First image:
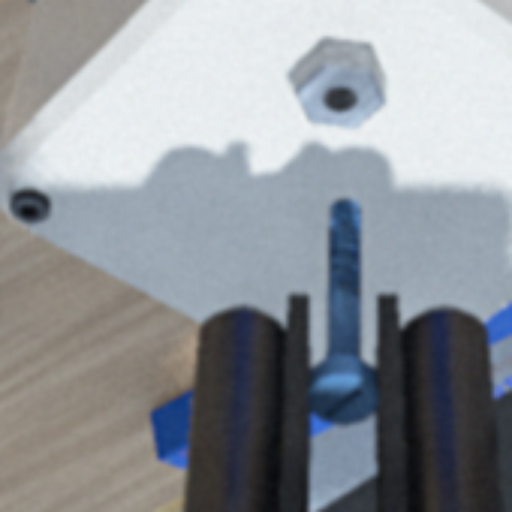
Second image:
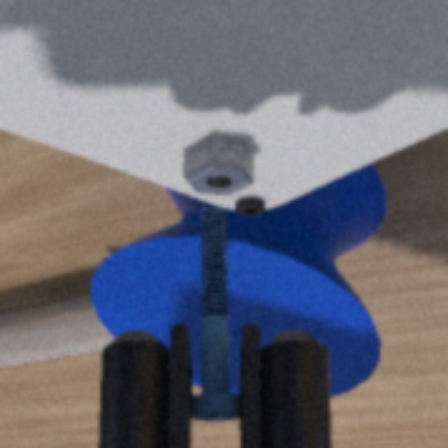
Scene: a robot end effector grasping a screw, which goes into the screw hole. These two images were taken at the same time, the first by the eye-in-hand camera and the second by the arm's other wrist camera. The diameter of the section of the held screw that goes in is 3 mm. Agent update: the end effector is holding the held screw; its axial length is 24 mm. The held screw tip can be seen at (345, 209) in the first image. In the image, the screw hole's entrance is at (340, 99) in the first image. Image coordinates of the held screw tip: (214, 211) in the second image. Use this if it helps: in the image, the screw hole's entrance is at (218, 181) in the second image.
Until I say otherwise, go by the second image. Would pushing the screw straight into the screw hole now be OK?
No. Tilt the screw's tail end 6° toward the camera, pivoting on its tip. Move the screw 0.5 mm right and 6.9 mm away from the camera. Then push it straight in.
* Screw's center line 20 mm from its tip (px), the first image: (343, 370)
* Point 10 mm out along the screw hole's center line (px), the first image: (339, 175)
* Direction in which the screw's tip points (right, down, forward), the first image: [0.01, -0.53, 0.85]
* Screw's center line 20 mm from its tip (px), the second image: (215, 385)
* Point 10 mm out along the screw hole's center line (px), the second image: (218, 256)
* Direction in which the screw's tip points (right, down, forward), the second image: [-0.01, -0.99, 0.12]
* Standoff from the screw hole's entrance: 7.4 mm
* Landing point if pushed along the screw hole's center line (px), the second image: (214, 154)
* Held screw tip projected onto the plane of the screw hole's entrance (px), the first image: (345, 153)
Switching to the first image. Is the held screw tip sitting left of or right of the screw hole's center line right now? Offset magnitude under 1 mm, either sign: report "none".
none
